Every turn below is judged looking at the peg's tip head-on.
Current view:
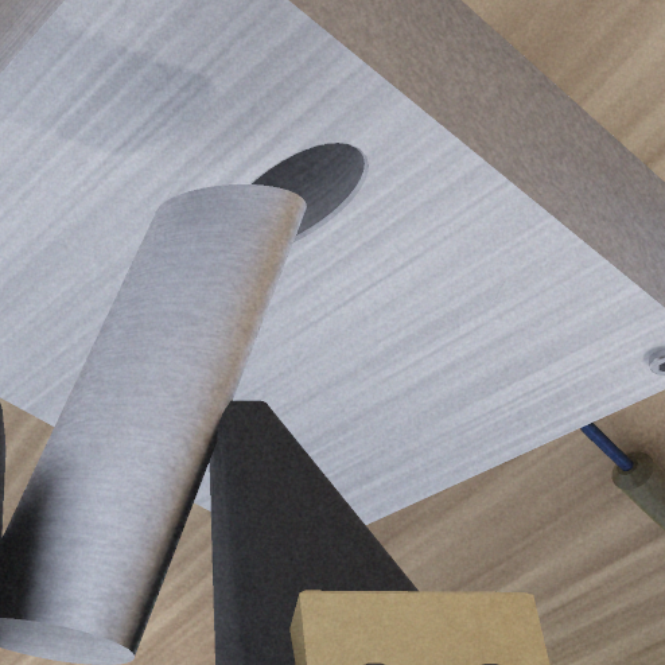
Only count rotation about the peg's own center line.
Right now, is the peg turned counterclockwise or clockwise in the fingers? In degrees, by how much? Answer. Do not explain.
clockwise, 28.9°
